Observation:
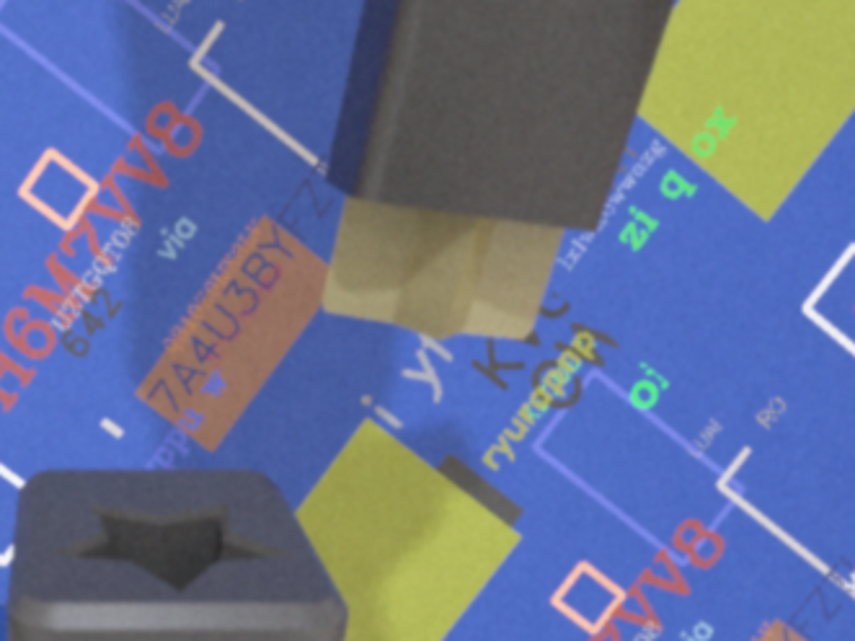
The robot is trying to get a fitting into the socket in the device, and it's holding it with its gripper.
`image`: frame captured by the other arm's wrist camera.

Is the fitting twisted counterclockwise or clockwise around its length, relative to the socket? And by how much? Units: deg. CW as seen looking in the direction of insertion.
6° clockwise
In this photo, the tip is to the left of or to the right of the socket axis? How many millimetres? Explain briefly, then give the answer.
Tip at (416, 319), socket at (168, 539)
Gap along the axis ≈ 27.8 mm
Pushed straight in, it lands at (381, 550)
Its miss has a component of 213.6 px right
Scale that way ≈ 8.19 px/mm
Offset = 213.6 / 8.19 = 26.1 mm
Final answer: 26.1 mm right
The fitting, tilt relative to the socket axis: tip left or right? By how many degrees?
7° left
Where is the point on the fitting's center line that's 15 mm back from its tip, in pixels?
(456, 173)
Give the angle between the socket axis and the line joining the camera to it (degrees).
68
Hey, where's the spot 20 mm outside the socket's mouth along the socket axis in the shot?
(176, 381)
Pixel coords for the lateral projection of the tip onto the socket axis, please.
(179, 313)
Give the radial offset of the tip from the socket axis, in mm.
26.2
